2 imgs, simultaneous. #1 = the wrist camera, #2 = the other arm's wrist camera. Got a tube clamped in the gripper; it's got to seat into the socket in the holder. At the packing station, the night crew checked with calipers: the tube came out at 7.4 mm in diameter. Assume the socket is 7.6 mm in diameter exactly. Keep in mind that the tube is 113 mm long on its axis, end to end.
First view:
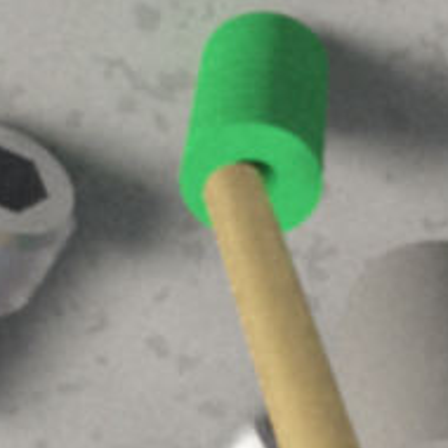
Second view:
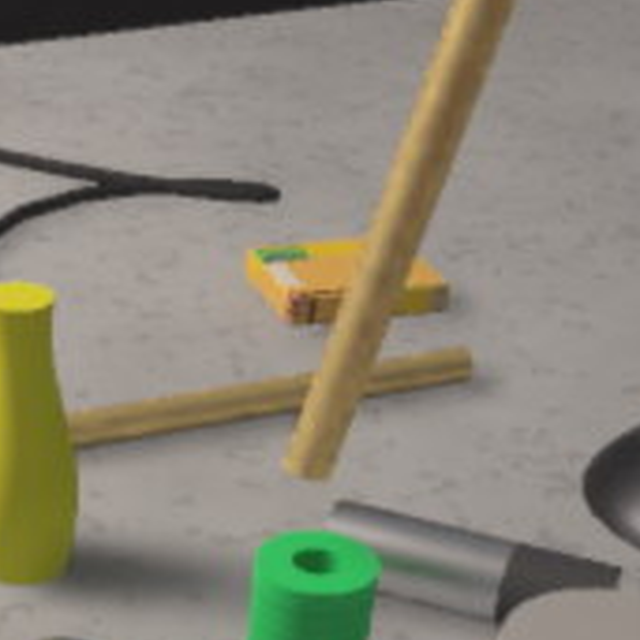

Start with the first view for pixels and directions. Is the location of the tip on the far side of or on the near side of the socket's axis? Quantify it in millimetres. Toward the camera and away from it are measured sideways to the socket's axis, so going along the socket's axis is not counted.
near side, 7 mm

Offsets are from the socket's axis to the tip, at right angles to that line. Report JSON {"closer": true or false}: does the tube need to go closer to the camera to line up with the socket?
{"closer": false}

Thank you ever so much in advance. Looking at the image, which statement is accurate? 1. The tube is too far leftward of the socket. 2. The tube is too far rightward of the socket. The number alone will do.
1

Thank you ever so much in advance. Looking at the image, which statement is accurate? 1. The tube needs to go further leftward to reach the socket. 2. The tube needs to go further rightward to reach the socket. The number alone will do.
2

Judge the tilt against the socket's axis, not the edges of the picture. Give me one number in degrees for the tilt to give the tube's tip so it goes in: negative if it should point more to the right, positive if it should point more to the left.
-15°

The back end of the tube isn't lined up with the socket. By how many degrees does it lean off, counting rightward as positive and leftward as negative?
+15°

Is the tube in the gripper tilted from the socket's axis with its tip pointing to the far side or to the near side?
far side
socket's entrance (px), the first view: [251, 182]
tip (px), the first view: [234, 189]
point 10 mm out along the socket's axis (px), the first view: [245, 231]
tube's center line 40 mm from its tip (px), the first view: [307, 410]
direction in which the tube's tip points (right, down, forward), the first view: [-0.29, -0.43, 0.86]
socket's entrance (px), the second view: [317, 561]
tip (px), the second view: [306, 470]
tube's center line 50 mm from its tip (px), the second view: [436, 127]
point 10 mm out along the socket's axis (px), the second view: [324, 501]
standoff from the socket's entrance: 11 mm
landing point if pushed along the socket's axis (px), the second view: [299, 537]
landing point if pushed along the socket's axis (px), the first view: [241, 136]

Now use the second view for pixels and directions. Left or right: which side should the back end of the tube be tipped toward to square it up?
Left

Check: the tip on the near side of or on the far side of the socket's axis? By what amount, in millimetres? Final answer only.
far side, 7 mm

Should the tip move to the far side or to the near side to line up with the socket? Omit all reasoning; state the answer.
near side
